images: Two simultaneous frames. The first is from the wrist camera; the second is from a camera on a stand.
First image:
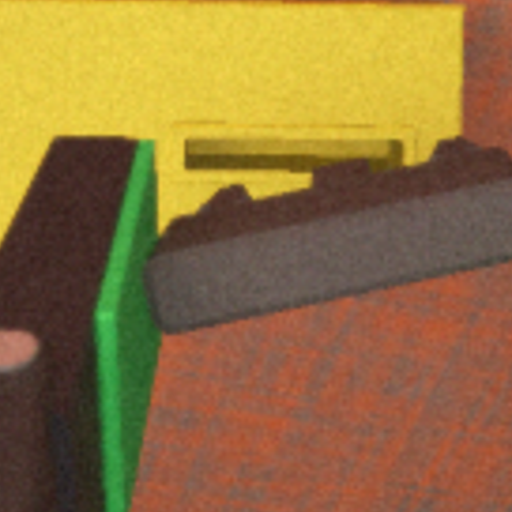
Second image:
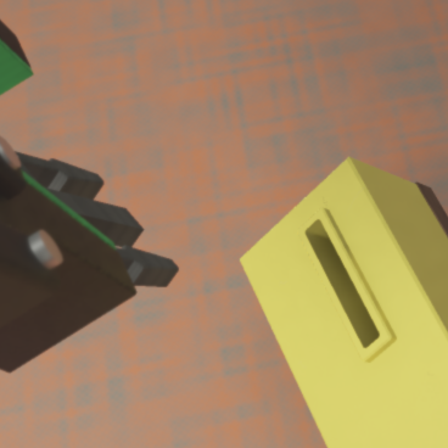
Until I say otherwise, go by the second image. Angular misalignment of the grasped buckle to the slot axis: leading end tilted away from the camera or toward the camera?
Away
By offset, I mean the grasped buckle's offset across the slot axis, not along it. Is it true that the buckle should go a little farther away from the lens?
No
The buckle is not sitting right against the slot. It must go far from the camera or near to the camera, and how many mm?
Near to the camera, by 4.5 mm.
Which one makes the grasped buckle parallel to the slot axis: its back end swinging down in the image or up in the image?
Up
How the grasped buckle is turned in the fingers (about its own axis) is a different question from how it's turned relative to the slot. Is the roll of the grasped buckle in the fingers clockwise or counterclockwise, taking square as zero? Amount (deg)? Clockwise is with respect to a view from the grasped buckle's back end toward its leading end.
Counterclockwise, 14°
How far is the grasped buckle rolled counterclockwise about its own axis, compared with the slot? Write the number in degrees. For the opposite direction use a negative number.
14
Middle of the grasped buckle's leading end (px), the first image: [344, 180]
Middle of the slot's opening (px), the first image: [295, 155]
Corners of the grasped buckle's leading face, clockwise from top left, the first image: [216, 188], [462, 134], [470, 172], [225, 226]
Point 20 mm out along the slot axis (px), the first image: [302, 171]
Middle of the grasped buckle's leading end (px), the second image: [130, 228]
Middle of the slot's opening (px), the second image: [341, 281]
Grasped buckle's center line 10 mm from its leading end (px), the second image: [90, 219]
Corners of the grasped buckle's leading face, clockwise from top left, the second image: [96, 172], [180, 268], [165, 288], [83, 191]
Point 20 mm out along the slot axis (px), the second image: [281, 265]
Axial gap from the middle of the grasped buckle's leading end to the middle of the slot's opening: 56.8 mm
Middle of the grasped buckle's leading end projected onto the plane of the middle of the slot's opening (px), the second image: [324, 281]
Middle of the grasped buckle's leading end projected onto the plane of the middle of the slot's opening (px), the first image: [314, 131]
